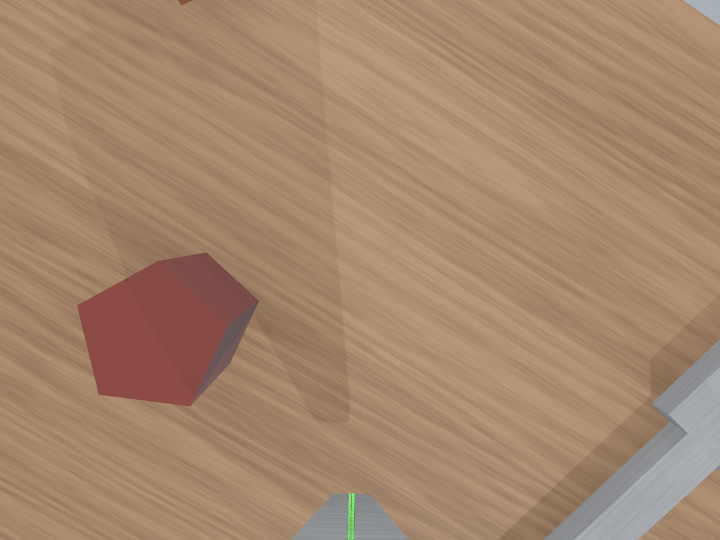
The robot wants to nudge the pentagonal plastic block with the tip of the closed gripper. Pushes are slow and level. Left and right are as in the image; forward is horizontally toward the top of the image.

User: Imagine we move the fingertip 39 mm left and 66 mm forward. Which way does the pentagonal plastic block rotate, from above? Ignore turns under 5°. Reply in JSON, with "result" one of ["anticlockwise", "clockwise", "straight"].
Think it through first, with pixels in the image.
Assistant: The push goes from (351, 500) to (217, 289).
In the image, it goes mostly up.
The center of mass is at (178, 323). Projected to the push's height, it's at (185, 319).
The push's line passes right of the center of mass.
Pushing up, right of the center of mass, turns it counterclockwise.
Answer: {"result": "anticlockwise"}
